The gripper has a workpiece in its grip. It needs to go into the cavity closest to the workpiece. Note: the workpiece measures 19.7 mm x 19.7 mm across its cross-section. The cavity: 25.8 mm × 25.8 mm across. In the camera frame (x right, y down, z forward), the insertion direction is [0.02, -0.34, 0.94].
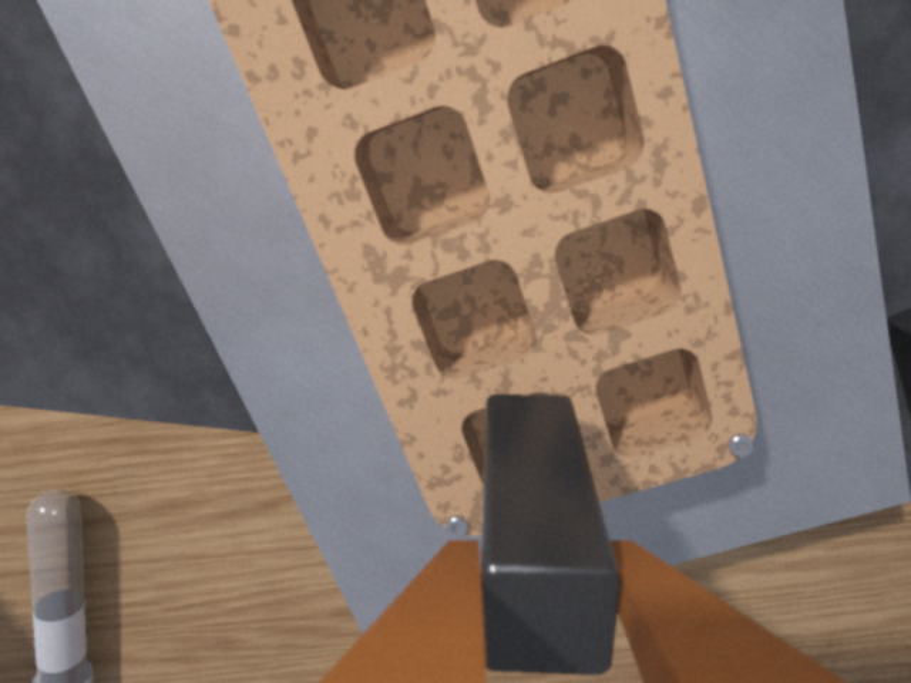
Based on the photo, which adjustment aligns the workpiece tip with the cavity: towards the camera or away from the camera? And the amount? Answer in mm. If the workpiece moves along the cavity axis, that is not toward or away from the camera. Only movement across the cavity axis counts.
10.2 mm away
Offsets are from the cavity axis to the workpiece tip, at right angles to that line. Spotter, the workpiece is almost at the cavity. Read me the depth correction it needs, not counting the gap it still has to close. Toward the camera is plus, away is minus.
-10.2 mm
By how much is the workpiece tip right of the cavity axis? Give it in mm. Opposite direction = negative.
2.4
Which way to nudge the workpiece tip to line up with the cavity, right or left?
Left
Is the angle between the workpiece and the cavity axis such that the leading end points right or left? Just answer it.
Right
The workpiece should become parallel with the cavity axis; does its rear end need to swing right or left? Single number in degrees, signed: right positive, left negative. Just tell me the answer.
2
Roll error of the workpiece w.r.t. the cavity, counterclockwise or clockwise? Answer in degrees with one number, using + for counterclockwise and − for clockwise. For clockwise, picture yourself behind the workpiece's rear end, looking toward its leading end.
-19
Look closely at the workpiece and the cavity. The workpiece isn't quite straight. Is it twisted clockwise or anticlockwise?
clockwise
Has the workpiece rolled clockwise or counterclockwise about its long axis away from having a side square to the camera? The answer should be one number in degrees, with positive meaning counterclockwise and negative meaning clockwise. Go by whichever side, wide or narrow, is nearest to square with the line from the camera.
-7
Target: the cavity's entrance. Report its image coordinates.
(519, 445)
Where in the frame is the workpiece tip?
(527, 432)
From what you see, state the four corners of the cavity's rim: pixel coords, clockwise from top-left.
(455, 416), (553, 386), (582, 472), (488, 499)
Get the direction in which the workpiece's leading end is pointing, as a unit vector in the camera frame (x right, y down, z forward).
[0.04, -0.35, 0.94]
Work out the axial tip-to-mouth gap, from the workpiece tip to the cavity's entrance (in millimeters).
12.9
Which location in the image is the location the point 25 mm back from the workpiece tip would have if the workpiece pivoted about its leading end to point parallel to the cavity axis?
(537, 493)
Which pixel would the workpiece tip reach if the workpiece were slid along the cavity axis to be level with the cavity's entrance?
(524, 408)
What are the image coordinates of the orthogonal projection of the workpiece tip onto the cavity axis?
(523, 471)
